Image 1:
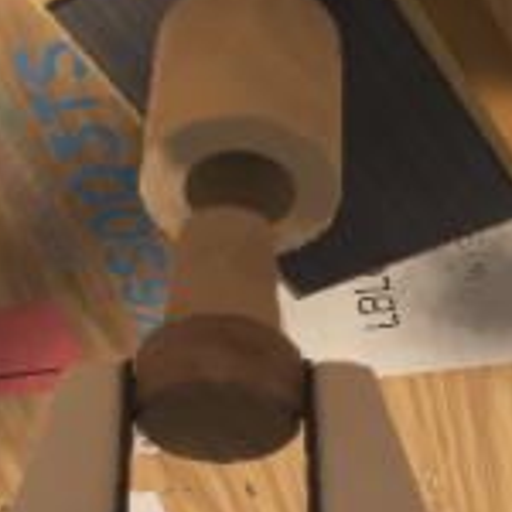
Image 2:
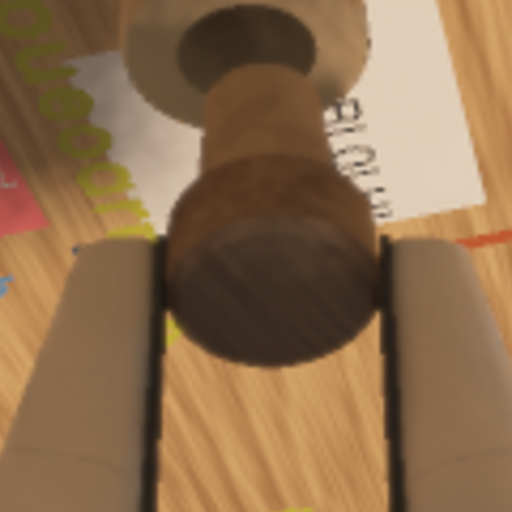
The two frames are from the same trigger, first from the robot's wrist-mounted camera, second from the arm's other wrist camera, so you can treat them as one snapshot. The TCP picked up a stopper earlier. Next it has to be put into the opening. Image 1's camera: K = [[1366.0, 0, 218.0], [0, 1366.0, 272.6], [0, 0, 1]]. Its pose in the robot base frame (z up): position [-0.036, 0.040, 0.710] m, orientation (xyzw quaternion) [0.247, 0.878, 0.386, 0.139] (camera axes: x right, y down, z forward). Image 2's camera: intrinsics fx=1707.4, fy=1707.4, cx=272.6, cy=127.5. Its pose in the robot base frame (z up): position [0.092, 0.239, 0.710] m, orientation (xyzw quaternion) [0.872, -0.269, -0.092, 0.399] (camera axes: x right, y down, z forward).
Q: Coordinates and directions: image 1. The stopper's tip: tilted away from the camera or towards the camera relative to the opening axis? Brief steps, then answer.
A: Tip at [227, 234]
20 mm back along its center line: [218, 384]
If it were straight, that would be at [217, 370]
The difference has a component of 15.5 px away from the camera
At about 5.63 px/mm, that's 15.5 / 5.63 = 2.8 mm
Its back end leans asin(2.8 / 20) = 8° that way, so its tip points towards the camera
=> Towards

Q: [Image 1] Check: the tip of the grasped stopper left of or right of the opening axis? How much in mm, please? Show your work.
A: Tip at [227, 234], opening at [239, 192]
Gap along the axis ≈ 7.2 mm
Pushed straight in, it lands at [229, 191]
Its miss has a component of 9.8 px left
Scale that way ≈ 8.32 px/mm
Offset = 9.8 / 8.32 = 1.2 mm
=> Left, 1.2 mm

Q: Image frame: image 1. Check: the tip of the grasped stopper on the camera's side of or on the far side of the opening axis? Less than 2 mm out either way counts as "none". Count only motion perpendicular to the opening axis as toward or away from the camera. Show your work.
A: Image 1: tip at [227, 234], opening at [239, 192]
Image 2: tip at [262, 108], opening at [246, 54]
Let g be the gap along the axis, d the offset away from image 1's camera, and s the offset to the right in image 1
s ≈ -1.2 mm
In image 1 it looks 5.0 mm out along the axis: 0.71 g + 0.71 d = 5.0
In image 2 it looks 5.2 mm out along the axis: 0.72 g - 0.7 d - 0.05 s = 5.2
Solving: g = 7.1 mm, d = 0.0 mm
=> none

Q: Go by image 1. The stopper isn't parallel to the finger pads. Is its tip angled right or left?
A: Right
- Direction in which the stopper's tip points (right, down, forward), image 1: [0.05, -0.83, 0.55]
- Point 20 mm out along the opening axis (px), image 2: [256, 213]
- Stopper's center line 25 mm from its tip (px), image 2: [275, 298]
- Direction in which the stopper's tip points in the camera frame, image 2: [-0.05, -0.65, 0.76]
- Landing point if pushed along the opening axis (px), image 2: [258, 54]

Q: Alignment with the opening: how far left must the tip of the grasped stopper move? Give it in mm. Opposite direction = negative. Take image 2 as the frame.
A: +1.2
